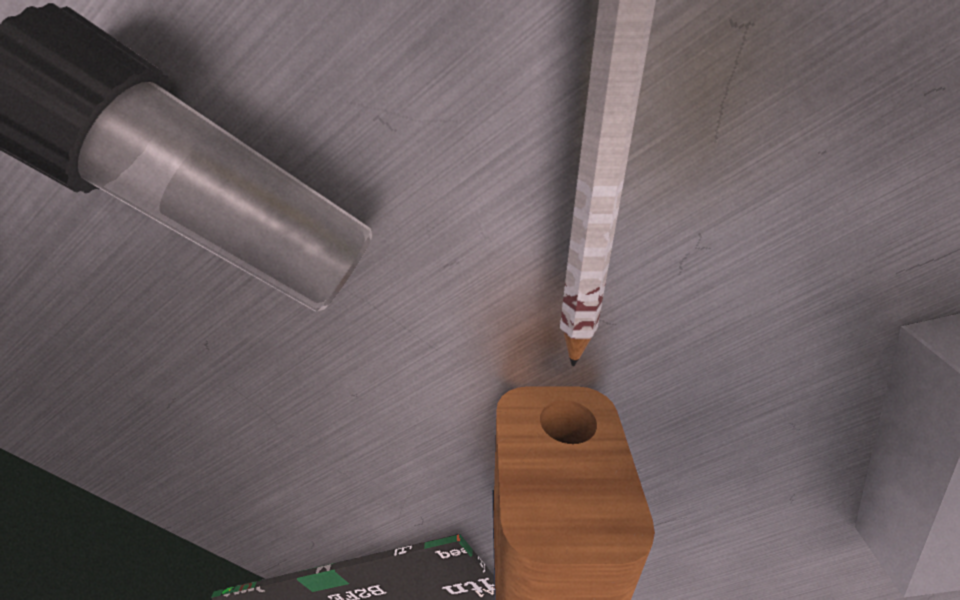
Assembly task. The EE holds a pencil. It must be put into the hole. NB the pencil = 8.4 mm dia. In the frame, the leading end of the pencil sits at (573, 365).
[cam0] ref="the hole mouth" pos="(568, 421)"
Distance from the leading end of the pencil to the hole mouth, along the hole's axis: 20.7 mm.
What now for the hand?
It's lined up and straight, so push it straight in.
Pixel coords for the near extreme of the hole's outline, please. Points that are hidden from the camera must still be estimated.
(564, 443)
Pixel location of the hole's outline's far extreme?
(571, 401)
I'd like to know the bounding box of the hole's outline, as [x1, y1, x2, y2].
[539, 400, 596, 444]
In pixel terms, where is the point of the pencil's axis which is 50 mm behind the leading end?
(605, 149)
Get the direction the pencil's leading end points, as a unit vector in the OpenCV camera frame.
[0.00, 0.83, 0.56]
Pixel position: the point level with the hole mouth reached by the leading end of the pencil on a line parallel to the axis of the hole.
(564, 424)
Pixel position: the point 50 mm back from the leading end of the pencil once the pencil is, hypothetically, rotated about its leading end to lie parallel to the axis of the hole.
(605, 149)
